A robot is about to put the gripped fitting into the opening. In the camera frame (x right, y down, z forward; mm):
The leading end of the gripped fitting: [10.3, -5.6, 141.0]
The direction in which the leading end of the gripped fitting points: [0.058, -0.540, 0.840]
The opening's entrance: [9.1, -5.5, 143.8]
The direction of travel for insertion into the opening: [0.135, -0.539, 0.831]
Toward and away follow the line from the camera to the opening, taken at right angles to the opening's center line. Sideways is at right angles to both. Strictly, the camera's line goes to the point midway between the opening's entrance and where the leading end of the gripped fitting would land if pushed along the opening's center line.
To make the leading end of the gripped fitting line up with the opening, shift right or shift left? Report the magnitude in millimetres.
1.3 mm left
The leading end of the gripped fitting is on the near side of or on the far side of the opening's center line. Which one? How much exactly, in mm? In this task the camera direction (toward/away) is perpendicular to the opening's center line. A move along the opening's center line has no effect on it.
1.8 mm to the near side
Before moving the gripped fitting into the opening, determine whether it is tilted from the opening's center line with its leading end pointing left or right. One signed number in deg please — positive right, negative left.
-4
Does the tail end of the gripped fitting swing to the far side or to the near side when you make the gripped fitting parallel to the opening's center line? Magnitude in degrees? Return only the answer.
1 degree to the far side
